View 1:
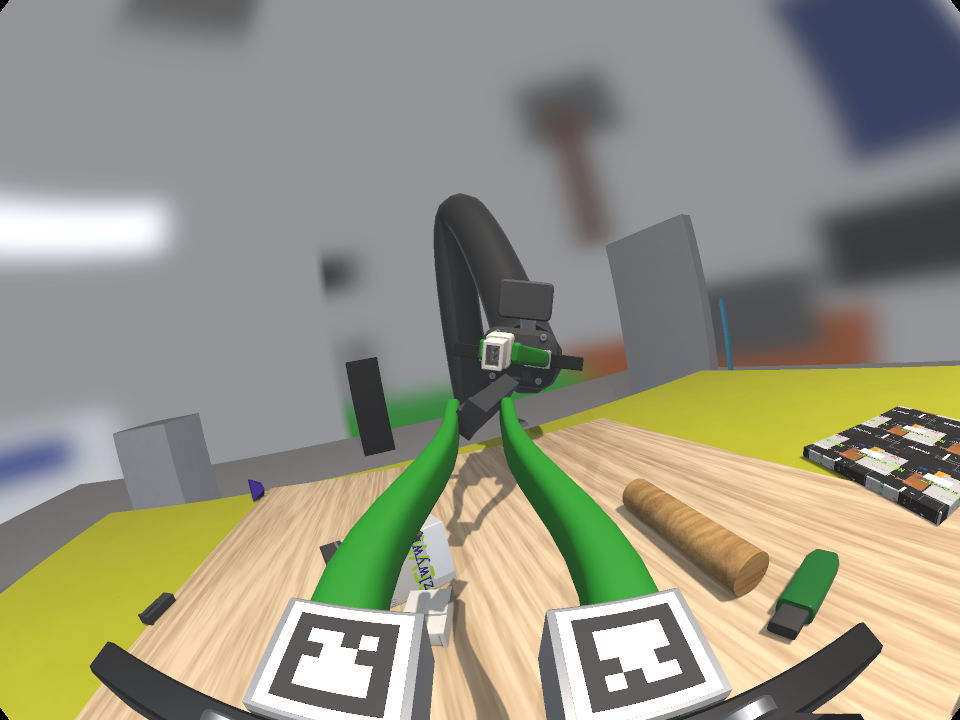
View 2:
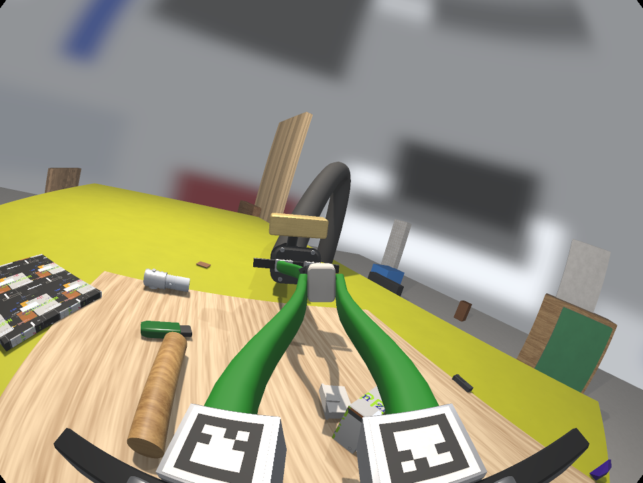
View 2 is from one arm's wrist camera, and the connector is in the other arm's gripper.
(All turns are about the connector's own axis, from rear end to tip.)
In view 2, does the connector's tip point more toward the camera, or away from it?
toward
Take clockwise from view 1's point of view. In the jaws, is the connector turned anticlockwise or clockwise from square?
clockwise
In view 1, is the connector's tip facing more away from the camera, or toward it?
away
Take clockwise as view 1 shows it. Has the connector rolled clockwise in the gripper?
yes
